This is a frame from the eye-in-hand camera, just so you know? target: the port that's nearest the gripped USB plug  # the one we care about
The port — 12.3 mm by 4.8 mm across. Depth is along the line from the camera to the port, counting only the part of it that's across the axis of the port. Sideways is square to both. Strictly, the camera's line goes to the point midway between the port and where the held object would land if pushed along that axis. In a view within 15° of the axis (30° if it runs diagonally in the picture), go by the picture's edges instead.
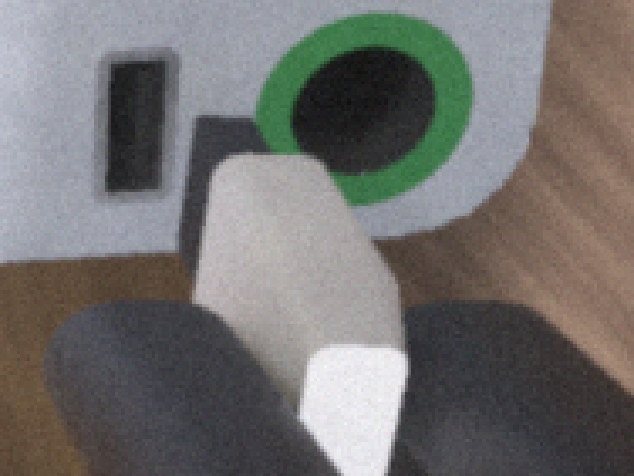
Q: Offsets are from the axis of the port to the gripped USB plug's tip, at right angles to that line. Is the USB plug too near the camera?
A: No

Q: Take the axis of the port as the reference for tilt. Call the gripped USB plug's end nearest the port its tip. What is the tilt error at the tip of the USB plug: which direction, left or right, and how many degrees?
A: Right, 2.9°

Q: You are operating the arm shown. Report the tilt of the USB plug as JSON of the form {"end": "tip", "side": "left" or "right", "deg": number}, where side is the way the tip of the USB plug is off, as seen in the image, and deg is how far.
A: {"end": "tip", "side": "right", "deg": 2.9}

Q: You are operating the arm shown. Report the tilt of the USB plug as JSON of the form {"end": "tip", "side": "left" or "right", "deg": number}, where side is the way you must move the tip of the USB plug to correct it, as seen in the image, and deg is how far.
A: {"end": "tip", "side": "left", "deg": 2.9}

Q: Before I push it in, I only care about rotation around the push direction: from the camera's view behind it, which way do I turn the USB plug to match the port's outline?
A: Counterclockwise

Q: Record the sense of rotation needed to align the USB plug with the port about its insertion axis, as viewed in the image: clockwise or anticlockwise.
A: anticlockwise

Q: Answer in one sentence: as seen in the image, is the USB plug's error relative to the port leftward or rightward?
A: Its error is rightward.

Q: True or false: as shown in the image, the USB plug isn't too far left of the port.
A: True

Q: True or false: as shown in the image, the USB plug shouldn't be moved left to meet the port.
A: False
